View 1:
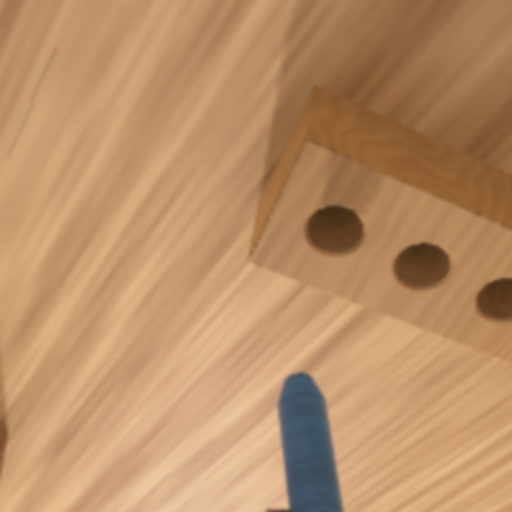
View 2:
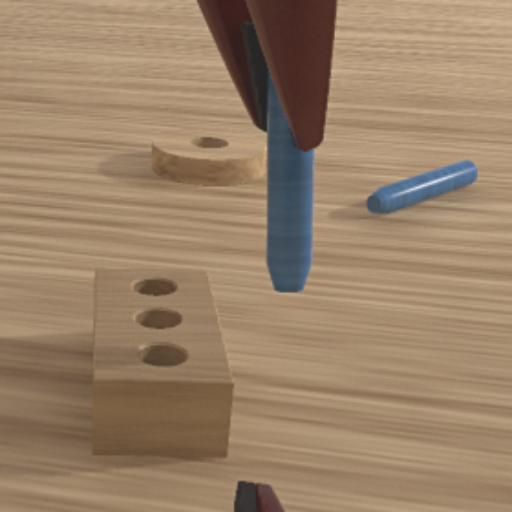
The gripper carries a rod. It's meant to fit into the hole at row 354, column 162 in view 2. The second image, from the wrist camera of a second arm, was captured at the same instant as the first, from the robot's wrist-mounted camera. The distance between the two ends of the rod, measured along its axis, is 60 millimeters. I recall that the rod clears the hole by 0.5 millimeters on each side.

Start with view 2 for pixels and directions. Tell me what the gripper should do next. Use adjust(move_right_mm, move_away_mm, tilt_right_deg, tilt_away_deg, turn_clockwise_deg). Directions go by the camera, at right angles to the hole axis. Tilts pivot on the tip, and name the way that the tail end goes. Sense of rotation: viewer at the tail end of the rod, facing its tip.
adjust(-27.2, -9.6, 5, -9, 0)
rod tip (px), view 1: (298, 383)
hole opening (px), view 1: (335, 231)
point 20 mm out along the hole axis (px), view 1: (329, 300)
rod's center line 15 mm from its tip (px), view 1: (306, 439)
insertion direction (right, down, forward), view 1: [0.07, -0.76, 0.65]
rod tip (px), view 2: (288, 289)
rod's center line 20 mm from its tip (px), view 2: (289, 201)
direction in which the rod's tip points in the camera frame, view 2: [0.05, 0.95, 0.30]
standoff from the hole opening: 14 mm
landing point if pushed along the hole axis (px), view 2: (282, 345)
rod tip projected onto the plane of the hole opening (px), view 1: (304, 335)
